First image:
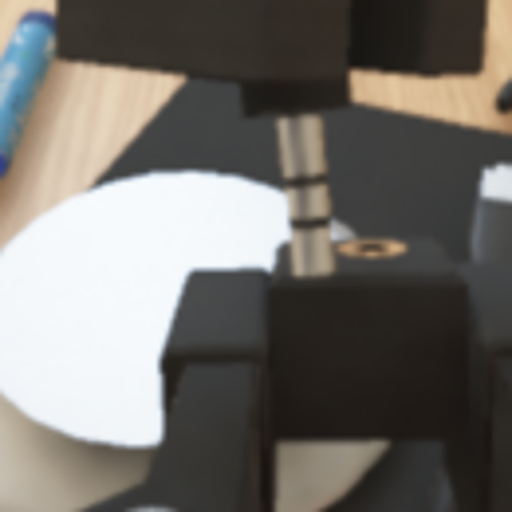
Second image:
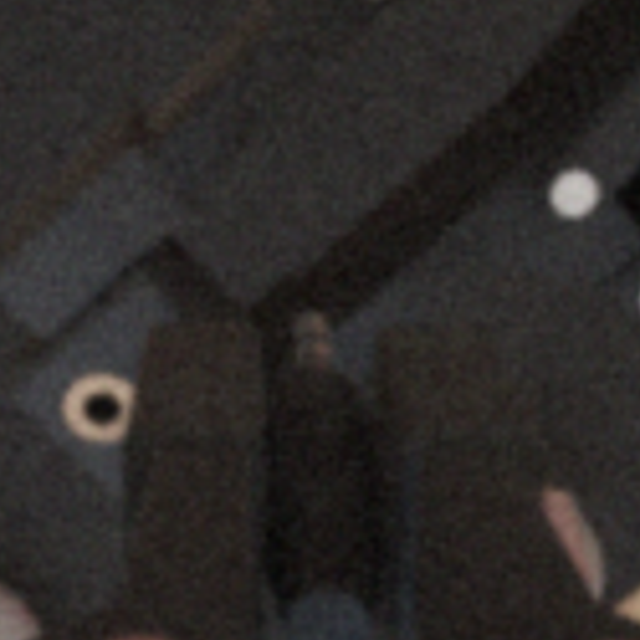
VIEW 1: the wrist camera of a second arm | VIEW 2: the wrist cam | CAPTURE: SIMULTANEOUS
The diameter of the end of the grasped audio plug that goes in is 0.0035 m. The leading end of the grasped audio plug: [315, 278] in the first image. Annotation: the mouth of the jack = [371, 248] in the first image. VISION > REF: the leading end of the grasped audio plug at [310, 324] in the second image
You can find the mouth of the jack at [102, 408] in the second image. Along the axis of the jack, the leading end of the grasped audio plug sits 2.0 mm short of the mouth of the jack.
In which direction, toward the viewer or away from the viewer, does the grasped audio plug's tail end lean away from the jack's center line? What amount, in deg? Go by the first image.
away, 5°
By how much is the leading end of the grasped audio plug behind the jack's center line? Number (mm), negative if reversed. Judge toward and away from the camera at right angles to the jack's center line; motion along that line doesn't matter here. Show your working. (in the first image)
The first image: tip at [315, 278], jack at [371, 248]
The second image: tip at [310, 324], jack at [102, 408]
Let g be the gap along the axis, d the offset away from the first image's camera, and s the offset to the right in the first image
s ≈ -5.3 mm
In the first image it looks -2.5 mm out along the axis: 0.98 g + 0.19 d + 0.01 s = -2.5
In the second image it looks -12.1 mm out along the axis: 0.49 g + 0.7 d - 0.52 s = -12.1
Solving: g = 1.9 mm, d = -22.5 mm
So: -22.5
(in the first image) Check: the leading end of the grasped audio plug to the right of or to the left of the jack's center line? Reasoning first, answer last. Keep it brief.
Tip at [315, 278], jack at [371, 248]
Gap along the axis ≈ 2.0 mm
Pushed straight in, it lands at [315, 301]
Its miss has a component of 56.0 px to the left
Scale that way ≈ 10.49 px/mm
Offset = 56.0 / 10.49 = 5.3 mm
So: left
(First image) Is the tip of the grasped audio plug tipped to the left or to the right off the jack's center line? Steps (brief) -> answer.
Tip at [315, 278]
10 mm back along its center line: [302, 159]
If it were straight, that would be at [313, 159]
The difference has a component of 10.9 px to the left
At about 12.06 px/mm, that's 10.9 / 12.06 = 0.9 mm
Its tail end leans asin(0.9 / 10) = 5° that way, so its tip points to the right
So: right
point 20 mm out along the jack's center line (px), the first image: [370, 60]
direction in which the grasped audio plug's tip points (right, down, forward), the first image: [0.10, 0.99, 0.01]
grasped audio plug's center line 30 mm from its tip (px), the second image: [322, 540]
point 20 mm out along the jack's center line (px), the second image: [74, 523]
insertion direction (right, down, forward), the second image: [0.01, -0.29, 0.96]
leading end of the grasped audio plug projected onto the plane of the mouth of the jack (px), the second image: [309, 316]
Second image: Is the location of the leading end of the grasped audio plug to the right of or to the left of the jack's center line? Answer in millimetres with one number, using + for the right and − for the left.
+19.8
